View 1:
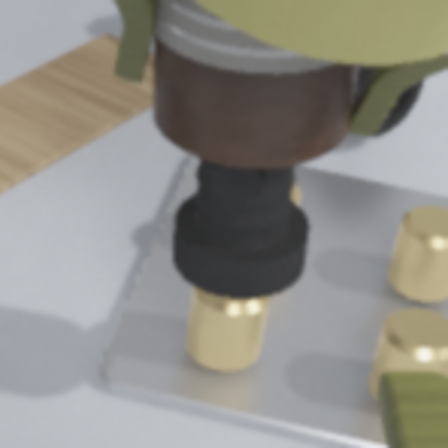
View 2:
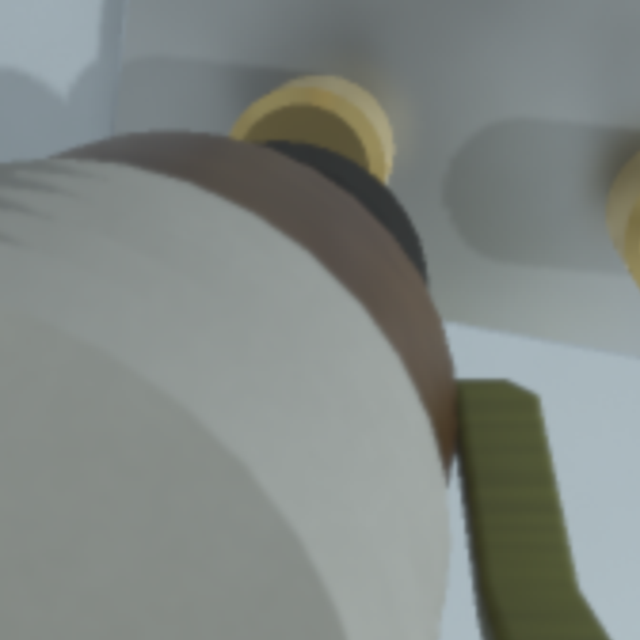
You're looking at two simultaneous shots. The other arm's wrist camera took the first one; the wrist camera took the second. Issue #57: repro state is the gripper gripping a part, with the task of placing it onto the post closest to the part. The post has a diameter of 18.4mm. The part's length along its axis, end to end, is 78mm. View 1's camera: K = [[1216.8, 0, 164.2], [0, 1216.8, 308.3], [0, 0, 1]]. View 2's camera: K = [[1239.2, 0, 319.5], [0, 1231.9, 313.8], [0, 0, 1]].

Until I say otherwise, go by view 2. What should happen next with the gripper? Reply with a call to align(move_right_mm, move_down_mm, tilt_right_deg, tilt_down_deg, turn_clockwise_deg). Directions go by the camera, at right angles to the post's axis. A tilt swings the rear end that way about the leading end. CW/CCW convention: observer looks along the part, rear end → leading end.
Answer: align(0.2, -9.4, 4, 0, 0)
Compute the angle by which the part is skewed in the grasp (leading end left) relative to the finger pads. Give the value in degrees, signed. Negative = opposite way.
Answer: -11
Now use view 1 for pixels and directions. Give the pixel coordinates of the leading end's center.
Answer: [238, 259]
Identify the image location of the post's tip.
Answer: [232, 284]
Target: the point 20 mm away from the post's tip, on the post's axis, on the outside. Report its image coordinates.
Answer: [244, 214]
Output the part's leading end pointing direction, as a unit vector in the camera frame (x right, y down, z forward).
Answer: [-0.03, 0.77, 0.63]
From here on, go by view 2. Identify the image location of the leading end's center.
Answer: [283, 284]
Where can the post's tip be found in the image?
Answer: [302, 171]
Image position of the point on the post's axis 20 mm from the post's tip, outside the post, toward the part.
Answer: [276, 203]
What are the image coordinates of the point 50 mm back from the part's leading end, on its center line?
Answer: [124, 473]
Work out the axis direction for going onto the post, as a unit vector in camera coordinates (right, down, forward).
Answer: [0.11, -0.26, 0.96]
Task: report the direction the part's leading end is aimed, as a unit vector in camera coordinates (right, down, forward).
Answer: [0.17, -0.26, 0.95]
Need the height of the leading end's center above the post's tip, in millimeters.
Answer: 14.4 mm
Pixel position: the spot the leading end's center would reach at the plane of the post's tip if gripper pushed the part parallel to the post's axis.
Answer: [300, 254]
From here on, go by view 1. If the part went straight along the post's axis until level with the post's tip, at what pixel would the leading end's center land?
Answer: [230, 309]
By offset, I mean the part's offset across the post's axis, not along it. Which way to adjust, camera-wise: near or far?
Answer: Far.
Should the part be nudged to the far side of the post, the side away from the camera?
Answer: Yes
